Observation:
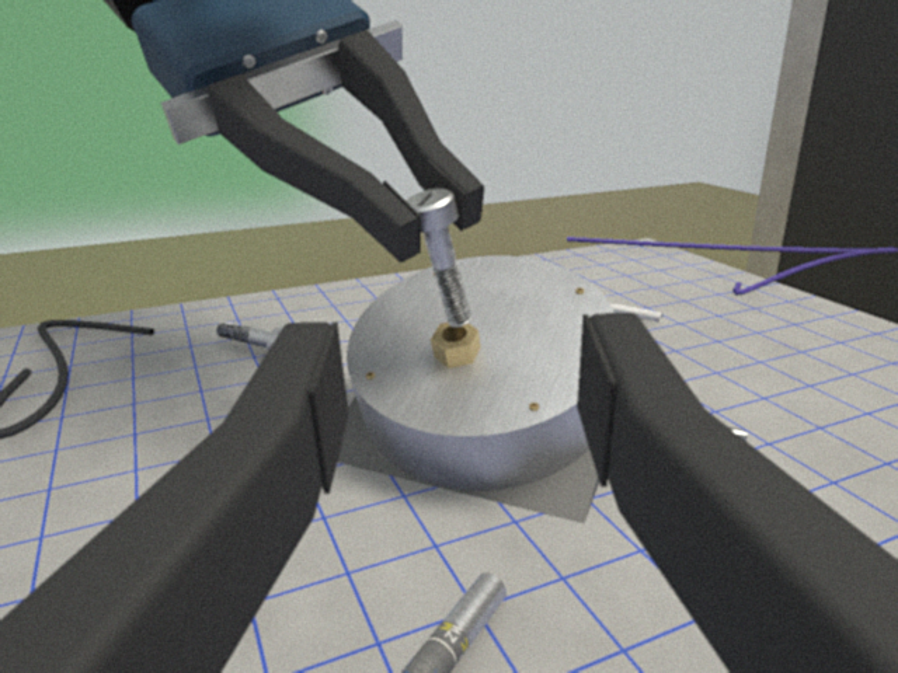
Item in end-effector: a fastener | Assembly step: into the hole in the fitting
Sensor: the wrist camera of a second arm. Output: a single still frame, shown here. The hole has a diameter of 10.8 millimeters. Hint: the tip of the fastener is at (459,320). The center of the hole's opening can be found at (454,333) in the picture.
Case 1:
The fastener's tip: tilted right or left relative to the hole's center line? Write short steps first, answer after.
Tip at (459,320)
50 mm back along its center line: (428,205)
If it were straight, that would be at (442,211)
The difference has a component of 12.3 px left
At about 2.79 px/mm, that's 12.3 / 2.79 = 4.4 mm
Its rear end leans asin(4.4 / 50) = 5° that way, so its tip points right
Answer: right

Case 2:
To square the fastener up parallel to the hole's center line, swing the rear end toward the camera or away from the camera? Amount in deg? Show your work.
Tip at (459,320)
50 mm back along its center line: (428,205)
If it were straight, that would be at (442,211)
The difference has a component of 10.0 px away from the camera
At about 1.38 px/mm, that's 10.0 / 1.38 = 7.2 mm
Its rear end leans asin(7.2 / 50) = 8° that way, so its tip points toward the camera
Answer: toward, 8°

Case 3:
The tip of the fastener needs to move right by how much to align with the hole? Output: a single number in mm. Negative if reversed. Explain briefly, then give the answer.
Tip at (459,320), hole at (454,333)
Gap along the axis ≈ 6.9 mm
Pushed straight in, it lands at (462,333)
Its miss has a component of 7.9 px right
Scale that way ≈ 2.44 px/mm
Offset = 7.9 / 2.44 = 3.2 mm
Answer: -3.2
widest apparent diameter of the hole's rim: 26 px
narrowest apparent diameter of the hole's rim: 17 px
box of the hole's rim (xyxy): [441, 325, 467, 342]
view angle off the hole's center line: 50°
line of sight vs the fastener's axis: 60°
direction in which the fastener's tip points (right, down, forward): [0.23, 0.82, 0.52]
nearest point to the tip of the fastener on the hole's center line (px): (451,320)
